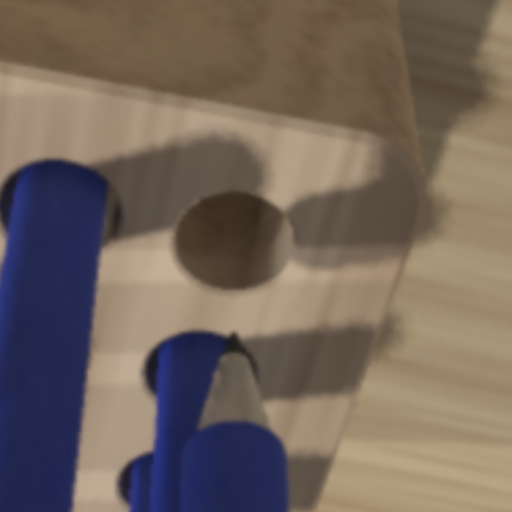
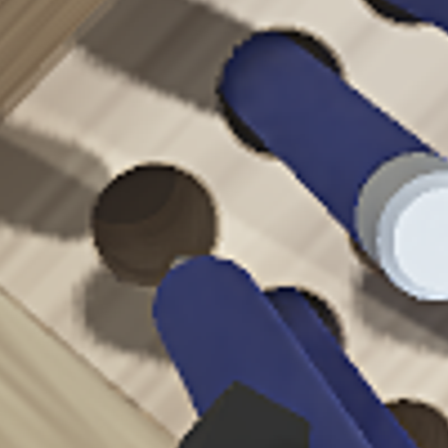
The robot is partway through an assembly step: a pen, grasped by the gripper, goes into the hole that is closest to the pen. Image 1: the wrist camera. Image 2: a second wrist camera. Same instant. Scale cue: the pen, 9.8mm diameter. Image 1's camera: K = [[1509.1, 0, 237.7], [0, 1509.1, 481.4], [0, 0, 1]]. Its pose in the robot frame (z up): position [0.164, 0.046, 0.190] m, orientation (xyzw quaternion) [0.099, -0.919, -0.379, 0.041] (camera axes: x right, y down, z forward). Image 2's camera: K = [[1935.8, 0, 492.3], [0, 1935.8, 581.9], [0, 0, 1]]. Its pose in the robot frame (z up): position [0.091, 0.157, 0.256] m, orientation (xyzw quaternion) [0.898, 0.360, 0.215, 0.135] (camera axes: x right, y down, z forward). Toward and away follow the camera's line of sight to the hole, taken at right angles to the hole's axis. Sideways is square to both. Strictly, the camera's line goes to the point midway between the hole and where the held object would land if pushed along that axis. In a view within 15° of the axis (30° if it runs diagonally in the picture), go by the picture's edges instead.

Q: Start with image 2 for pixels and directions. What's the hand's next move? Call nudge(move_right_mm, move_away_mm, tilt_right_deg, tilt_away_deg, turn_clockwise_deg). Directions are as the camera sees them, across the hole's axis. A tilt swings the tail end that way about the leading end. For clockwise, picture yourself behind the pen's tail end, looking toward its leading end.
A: nudge(-0.4, 0.2, 0, 0, 0)
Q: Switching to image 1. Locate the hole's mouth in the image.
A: (234, 245)
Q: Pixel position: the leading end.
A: (233, 335)
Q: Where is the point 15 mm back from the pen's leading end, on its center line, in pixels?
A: (234, 437)
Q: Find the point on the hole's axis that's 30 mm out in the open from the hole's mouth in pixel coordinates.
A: (233, 434)
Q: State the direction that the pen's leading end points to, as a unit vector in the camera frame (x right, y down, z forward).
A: [-0.01, -0.71, 0.71]
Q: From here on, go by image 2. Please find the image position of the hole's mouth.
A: (155, 227)
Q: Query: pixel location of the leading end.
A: (178, 260)
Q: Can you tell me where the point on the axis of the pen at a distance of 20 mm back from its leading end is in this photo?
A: (211, 315)
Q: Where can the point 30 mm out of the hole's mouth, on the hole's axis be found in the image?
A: (201, 306)
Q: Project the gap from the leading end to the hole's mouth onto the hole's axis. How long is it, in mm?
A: 14.9 mm
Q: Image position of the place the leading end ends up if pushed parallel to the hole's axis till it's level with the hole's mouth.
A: (157, 224)
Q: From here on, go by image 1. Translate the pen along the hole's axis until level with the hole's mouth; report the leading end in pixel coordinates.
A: (234, 248)
